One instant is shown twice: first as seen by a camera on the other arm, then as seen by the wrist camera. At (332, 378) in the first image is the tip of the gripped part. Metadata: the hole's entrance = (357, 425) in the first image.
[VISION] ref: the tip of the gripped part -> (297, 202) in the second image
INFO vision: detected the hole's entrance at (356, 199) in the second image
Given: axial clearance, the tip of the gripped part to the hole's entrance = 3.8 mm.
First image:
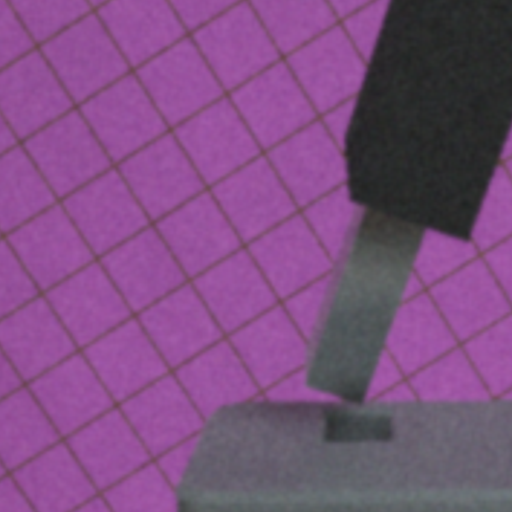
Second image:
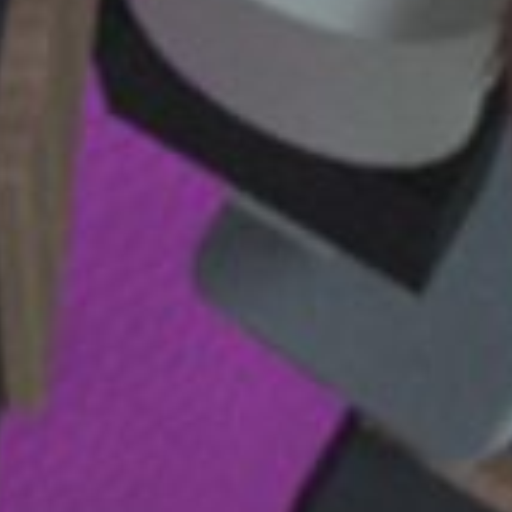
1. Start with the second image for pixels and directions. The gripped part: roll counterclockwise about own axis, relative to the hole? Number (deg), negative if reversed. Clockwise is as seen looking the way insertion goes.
3
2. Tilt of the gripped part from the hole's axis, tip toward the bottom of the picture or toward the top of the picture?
Down
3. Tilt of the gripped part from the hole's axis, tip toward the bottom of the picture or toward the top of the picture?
Down
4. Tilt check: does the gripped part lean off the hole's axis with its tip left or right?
Left
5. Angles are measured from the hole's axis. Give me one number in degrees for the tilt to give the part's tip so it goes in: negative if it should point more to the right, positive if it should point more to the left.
-15°
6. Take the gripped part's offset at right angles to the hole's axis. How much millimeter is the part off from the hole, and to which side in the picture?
4.3 mm to the left
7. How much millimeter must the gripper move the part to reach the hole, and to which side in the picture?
4.3 mm to the right
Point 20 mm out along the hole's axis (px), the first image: (353, 217)
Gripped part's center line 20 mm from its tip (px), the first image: (399, 187)
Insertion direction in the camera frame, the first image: [-0.01, 0.94, 0.33]
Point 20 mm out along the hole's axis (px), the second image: (295, 205)
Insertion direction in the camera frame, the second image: [0.19, 0.15, 0.97]
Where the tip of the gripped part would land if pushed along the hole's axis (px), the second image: (309, 201)
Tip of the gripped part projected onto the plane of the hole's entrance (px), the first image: (333, 415)
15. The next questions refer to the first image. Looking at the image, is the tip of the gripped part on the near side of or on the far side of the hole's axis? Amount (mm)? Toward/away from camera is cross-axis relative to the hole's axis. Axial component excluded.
3.6 mm to the far side
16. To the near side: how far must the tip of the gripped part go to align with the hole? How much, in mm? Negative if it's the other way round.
3.6
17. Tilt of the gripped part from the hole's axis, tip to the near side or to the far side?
Far side
